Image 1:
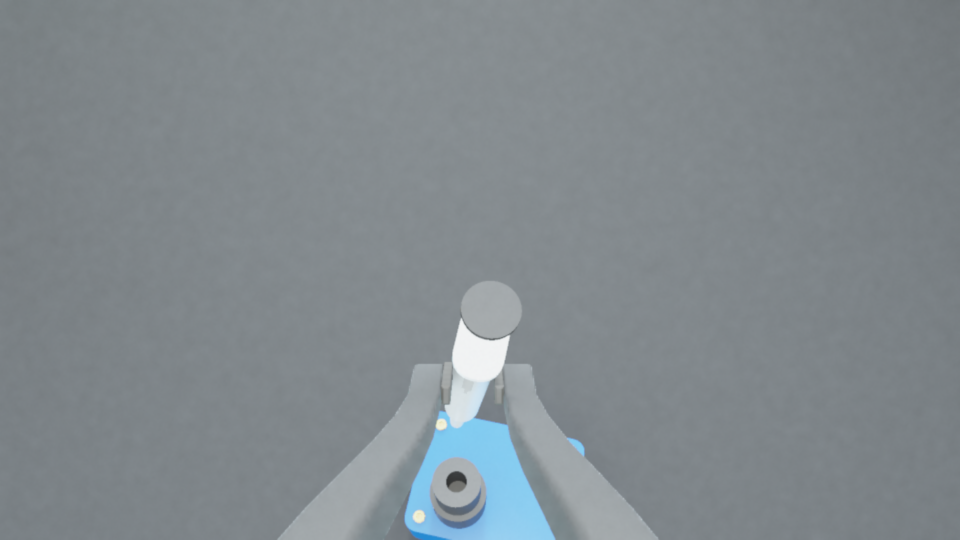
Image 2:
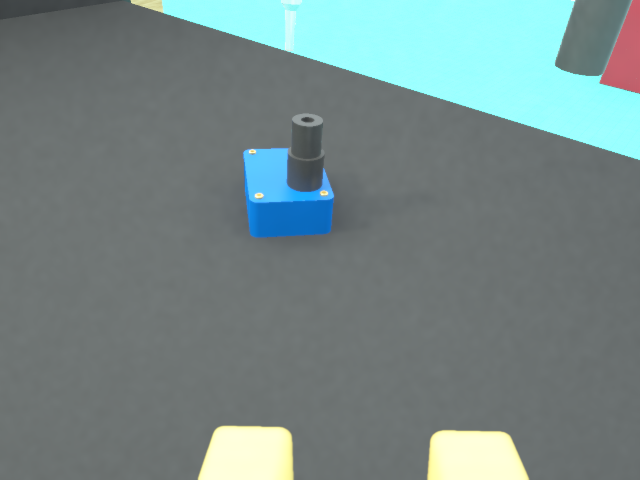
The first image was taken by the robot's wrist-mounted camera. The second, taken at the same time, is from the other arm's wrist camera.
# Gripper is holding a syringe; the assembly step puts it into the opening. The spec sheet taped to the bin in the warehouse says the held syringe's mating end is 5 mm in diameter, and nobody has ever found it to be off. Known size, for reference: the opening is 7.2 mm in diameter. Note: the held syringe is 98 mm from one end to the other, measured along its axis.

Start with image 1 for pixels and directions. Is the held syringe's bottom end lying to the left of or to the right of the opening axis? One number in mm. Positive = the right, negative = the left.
+1.0

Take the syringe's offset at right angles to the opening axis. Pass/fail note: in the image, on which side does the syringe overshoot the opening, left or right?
Right

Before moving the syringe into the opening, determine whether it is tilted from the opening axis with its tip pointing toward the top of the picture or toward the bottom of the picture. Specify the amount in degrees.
up, 3.0 deg

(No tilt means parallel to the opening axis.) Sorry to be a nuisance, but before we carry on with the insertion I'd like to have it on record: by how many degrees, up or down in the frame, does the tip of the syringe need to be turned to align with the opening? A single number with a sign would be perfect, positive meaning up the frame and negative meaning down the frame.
-3.0°

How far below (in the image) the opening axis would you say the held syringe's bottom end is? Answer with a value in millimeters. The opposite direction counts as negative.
-11.0

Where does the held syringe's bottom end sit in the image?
[456, 421]

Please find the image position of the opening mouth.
[456, 481]

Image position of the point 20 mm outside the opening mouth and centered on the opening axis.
[454, 469]

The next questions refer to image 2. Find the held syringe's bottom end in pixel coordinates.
[289, 50]

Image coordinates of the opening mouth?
[307, 119]

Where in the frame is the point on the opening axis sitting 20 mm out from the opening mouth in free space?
[309, 83]

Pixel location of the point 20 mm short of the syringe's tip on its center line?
[291, 5]

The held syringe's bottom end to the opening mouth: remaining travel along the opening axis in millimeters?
36.8 mm

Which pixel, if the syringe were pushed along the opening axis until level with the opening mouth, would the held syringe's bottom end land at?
[287, 121]

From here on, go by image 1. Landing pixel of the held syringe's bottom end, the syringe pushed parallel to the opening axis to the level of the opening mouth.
[459, 449]
